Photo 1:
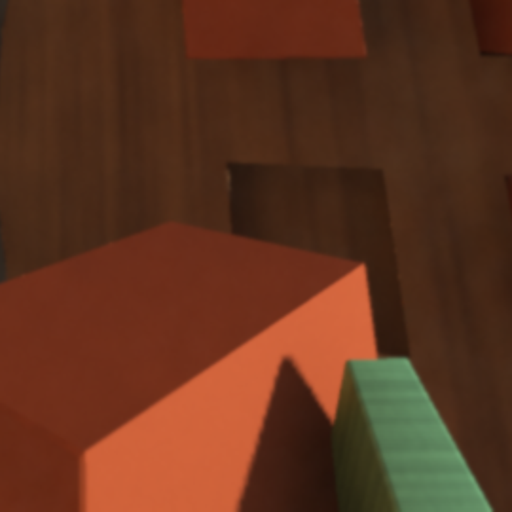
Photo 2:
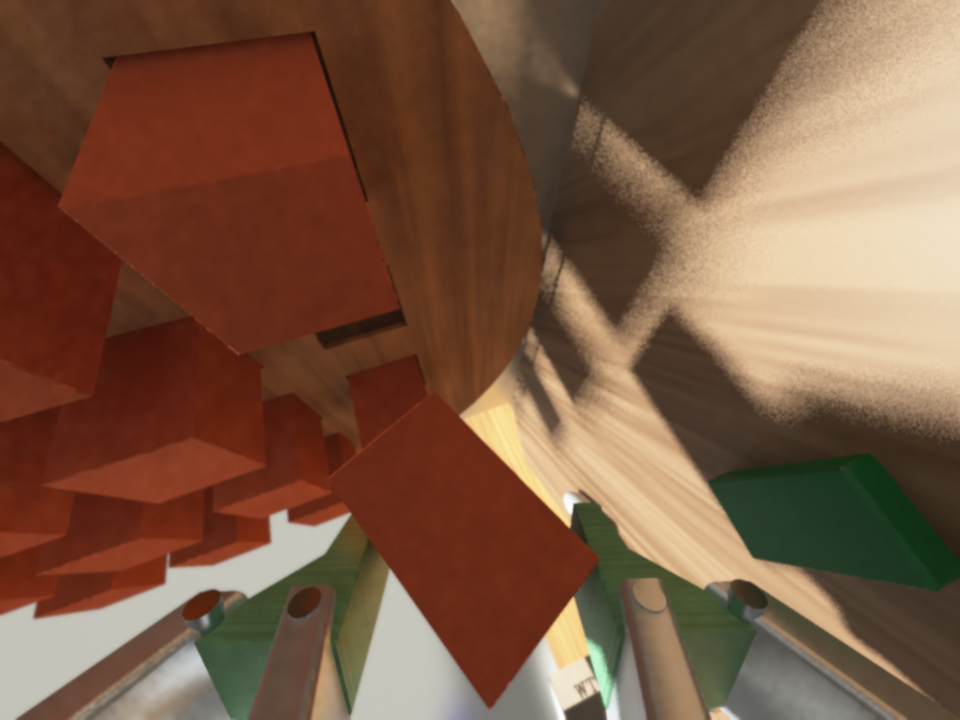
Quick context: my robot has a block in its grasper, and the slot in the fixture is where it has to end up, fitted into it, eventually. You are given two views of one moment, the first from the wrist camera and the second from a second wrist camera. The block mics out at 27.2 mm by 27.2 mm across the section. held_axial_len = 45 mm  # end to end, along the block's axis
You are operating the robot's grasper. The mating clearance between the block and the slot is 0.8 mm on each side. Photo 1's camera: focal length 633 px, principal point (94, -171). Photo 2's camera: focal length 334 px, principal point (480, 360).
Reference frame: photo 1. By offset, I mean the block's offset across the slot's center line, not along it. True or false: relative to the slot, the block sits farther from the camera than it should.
True
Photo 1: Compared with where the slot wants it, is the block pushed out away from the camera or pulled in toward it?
Pushed out
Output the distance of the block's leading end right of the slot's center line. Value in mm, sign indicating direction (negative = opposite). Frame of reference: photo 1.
-2
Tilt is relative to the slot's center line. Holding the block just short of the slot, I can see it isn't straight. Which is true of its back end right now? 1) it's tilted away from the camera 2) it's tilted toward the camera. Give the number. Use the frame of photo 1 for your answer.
1
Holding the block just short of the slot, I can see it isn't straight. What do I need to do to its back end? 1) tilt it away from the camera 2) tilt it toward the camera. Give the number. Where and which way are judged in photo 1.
2
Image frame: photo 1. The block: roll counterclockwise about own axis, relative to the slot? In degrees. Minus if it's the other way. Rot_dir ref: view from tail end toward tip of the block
0
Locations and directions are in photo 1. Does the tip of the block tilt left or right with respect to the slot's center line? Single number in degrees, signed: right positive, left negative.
22
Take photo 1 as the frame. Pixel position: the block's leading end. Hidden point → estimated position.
(269, 369)
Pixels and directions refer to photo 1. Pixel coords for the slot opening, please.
(311, 252)
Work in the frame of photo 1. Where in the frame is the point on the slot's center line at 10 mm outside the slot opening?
(308, 270)
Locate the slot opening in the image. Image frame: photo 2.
(353, 311)
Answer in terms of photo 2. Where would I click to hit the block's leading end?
(397, 449)
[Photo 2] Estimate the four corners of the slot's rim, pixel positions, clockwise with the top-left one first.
(280, 292), (388, 264), (407, 325), (324, 349)
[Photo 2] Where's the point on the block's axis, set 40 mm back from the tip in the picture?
(519, 593)
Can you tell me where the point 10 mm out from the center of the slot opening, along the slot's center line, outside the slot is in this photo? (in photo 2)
(359, 336)
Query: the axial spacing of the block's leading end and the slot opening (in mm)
46 mm
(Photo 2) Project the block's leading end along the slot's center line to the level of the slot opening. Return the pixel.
(361, 308)
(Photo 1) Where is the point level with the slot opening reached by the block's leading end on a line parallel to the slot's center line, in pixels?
(296, 253)
